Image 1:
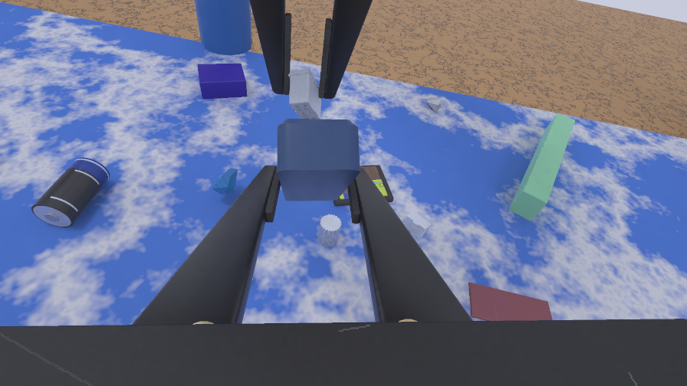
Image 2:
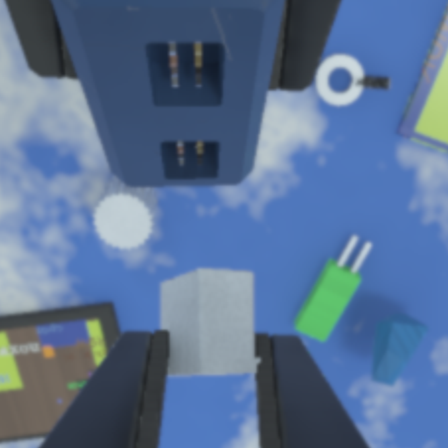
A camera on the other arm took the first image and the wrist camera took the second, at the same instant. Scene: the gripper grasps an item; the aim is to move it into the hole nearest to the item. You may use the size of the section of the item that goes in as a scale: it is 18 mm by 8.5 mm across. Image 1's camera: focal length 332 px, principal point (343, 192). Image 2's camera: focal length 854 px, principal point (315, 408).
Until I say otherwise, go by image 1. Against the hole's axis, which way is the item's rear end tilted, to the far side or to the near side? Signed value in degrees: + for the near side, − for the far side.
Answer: -3
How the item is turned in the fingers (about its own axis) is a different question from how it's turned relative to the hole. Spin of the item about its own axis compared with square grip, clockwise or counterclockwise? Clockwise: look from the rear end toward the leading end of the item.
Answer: clockwise
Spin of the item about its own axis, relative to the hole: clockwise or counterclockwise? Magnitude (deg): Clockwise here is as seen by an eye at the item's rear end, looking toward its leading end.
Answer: clockwise, 21°
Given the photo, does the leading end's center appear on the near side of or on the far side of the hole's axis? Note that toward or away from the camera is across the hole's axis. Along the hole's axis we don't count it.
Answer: near side
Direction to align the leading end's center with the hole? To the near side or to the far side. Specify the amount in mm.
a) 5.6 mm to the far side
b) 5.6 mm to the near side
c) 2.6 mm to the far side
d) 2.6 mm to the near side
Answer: a
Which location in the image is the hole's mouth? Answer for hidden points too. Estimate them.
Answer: (308, 160)
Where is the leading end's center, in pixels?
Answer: (305, 112)
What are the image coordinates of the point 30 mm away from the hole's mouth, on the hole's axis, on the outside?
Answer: (307, 95)
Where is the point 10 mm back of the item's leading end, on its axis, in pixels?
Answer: (306, 91)
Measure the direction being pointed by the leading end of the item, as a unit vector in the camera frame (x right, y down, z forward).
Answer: [0.01, 0.98, -0.21]
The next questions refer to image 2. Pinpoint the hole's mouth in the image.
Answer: (190, 161)
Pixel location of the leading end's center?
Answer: (204, 277)
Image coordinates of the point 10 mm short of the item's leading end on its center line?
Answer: (205, 343)
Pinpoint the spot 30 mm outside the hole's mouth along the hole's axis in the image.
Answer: (201, 350)
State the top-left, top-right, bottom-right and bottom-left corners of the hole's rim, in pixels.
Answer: (159, 141), (220, 140), (218, 178), (164, 179)
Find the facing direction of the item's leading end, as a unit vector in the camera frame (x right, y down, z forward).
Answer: [-0.01, -1.00, -0.02]
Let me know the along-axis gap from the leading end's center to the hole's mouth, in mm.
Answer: 19.5 mm
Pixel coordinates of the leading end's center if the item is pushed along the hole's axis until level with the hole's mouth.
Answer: (197, 149)
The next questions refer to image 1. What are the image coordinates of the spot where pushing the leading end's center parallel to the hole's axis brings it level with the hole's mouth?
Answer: (306, 156)
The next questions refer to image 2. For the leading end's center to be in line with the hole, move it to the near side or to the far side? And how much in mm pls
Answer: far side, 5.6 mm
